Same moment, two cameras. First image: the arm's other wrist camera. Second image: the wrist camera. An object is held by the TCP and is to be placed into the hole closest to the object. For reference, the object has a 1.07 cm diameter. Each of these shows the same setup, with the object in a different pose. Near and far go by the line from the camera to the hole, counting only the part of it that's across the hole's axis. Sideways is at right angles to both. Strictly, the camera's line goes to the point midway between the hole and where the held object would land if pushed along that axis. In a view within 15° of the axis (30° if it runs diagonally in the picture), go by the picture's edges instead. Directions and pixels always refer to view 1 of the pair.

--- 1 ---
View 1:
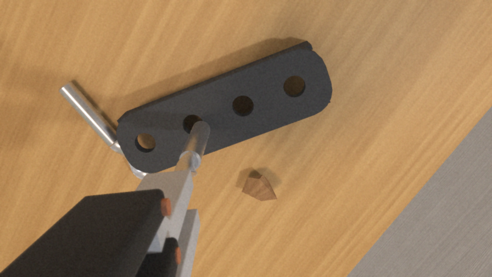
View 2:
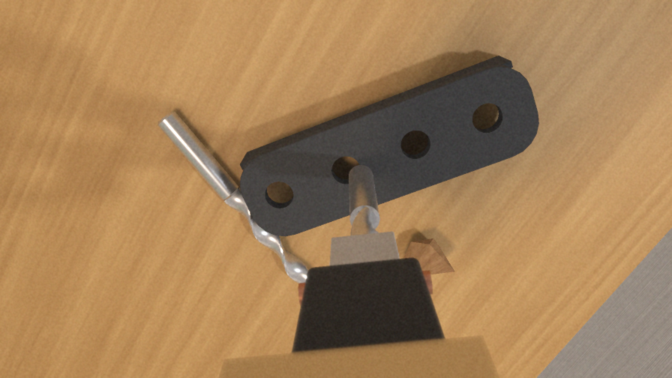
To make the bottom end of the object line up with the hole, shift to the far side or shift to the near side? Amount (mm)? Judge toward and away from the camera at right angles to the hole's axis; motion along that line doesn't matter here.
3.0 mm to the far side
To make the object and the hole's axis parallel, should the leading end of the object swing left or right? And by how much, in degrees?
0°
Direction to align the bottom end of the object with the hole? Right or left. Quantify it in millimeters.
5.6 mm left
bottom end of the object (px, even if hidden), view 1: (201, 128)
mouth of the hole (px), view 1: (193, 124)
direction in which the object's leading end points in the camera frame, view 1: [0.01, -0.34, 0.94]

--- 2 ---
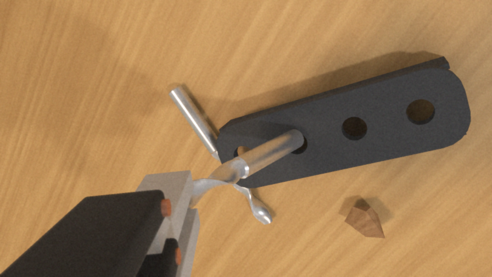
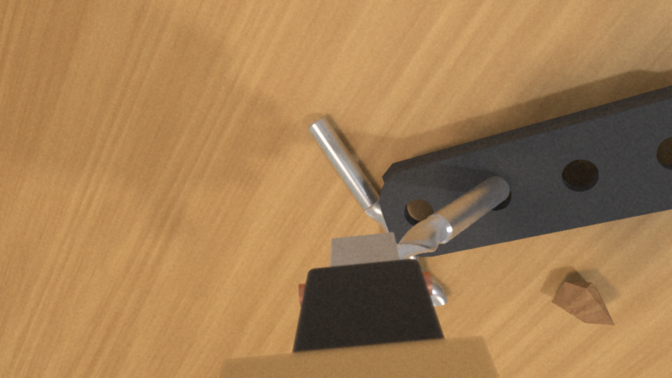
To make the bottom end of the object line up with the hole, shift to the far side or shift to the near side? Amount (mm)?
4.8 mm to the far side
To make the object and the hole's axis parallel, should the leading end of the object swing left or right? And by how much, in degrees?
18° left
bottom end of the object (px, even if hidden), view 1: (296, 137)
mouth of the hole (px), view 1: (295, 143)
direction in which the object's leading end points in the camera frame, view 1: [0.63, -0.29, 0.72]

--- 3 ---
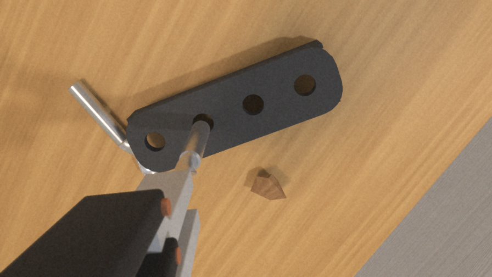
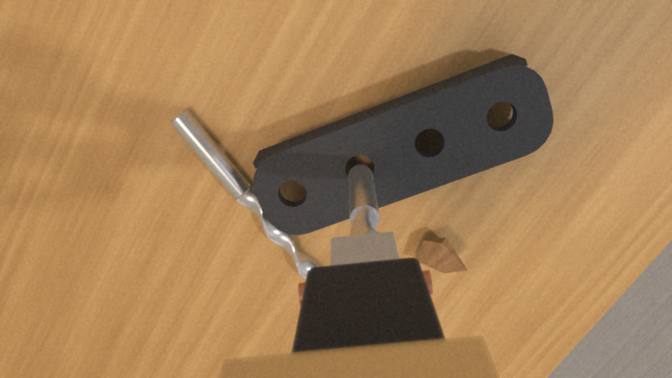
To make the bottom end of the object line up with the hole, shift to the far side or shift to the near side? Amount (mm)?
0.0 mm
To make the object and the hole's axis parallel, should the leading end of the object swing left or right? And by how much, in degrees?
0°
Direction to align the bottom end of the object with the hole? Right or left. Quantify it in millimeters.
0.0 mm
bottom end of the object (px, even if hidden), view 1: (201, 128)
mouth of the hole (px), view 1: (203, 123)
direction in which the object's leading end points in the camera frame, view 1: [0.01, -0.34, 0.94]

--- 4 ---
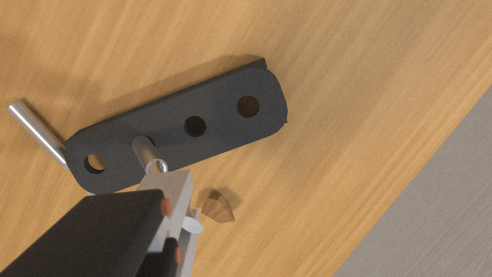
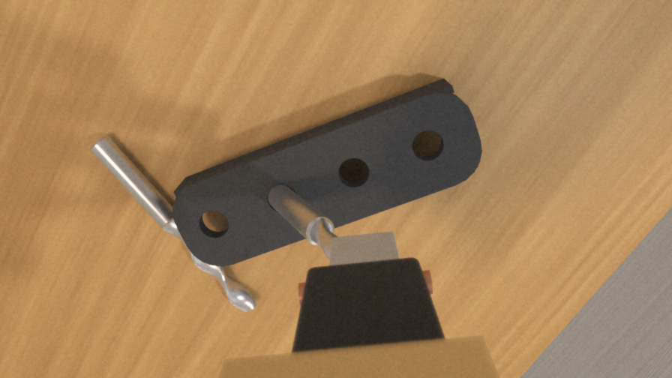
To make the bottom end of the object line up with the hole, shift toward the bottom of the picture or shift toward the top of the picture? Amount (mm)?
2.1 mm down
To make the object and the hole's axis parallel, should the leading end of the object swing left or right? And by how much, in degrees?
23° right
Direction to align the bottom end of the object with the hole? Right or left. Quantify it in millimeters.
1.1 mm right
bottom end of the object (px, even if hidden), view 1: (141, 143)
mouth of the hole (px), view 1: (144, 145)
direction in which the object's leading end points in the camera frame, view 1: [-0.39, -0.24, 0.89]
